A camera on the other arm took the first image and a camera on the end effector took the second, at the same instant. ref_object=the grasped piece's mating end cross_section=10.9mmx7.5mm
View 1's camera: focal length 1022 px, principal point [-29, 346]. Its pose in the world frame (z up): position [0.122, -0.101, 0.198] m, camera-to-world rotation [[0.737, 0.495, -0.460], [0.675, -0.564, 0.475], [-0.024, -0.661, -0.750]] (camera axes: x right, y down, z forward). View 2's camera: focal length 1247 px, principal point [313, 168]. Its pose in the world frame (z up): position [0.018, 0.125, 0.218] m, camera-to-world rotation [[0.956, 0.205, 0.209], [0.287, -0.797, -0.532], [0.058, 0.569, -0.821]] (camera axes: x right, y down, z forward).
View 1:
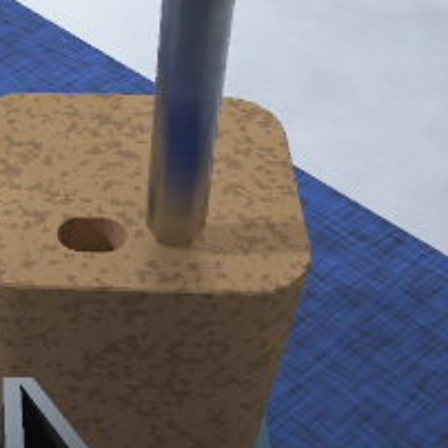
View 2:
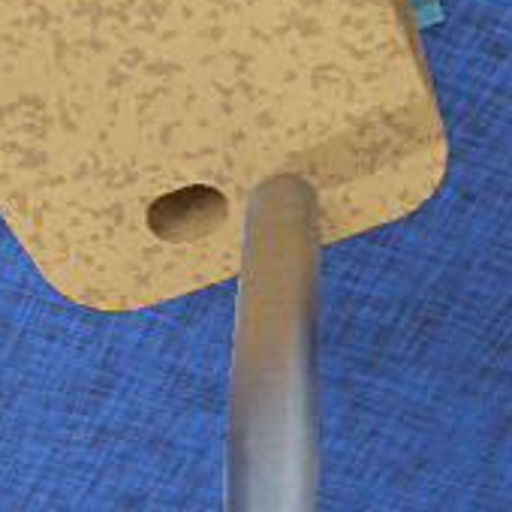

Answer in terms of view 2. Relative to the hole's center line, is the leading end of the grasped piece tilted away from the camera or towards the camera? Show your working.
Leading end at [282, 187]
50 mm back along its center line: [273, 431]
If it were straight, that would be at [299, 442]
The difference has a component of 10.8 px towards the camera
At about 6.18 px/mm, that's 10.8 / 6.18 = 1.7 mm
Its tail end leans asin(1.7 / 50) = 2° that way, so its leading end points away from the camera
Answer: Away
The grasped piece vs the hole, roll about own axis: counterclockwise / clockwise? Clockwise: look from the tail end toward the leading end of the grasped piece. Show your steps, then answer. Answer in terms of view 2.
Across its leading end, its midline runs from [261, 190] to [304, 183]
Matched to the hole, that would run from [262, 193] to [303, 180]
So it's rolled about 12° clockwise
Answer: Clockwise
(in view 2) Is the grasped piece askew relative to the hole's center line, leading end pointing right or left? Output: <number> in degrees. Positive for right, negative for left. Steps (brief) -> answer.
Leading end at [282, 187]
50 mm back along its center line: [273, 431]
If it were straight, that would be at [299, 442]
The difference has a component of 25.9 px left
At about 8.82 px/mm, that's 25.9 / 8.82 = 2.9 mm
Its tail end leans asin(2.9 / 50) = 3° that way, so its leading end points right
Answer: +3
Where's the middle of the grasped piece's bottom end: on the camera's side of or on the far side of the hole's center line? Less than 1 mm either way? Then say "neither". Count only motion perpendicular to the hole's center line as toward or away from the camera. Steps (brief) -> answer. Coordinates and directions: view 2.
View 2: leading end at [282, 187], hole at [188, 214]
View 1: leading end at [173, 238], hole at [92, 234]
Let g be the gap along the axis, d the offset away from view 2's camera, and s the offset to the right in view 2
s ≈ 14.0 mm
In view 2 it looks -4.5 mm out along the axis: 0.6 g + 0.8 d - 0.05 s = -4.5
In view 1 it looks 0.3 mm out along the axis: 0.74 g - 0.63 d - 0.22 s = 0.3
Solving: g = 0.3 mm, d = -5.0 mm
Answer: Camera's side
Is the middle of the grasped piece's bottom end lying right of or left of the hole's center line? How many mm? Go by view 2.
14.0 mm right
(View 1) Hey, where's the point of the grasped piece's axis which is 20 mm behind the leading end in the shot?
[182, 147]
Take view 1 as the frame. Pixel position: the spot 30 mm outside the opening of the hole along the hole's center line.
[103, 98]
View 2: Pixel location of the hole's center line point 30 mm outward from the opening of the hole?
[182, 353]
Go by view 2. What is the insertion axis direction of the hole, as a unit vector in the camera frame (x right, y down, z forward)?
[-0.06, -0.57, 0.82]
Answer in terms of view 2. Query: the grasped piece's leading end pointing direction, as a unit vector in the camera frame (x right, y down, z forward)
[0.00, -0.54, 0.84]
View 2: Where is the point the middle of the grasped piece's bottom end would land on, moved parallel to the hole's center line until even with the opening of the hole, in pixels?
[282, 185]
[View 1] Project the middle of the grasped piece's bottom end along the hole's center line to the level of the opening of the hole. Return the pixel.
[173, 240]
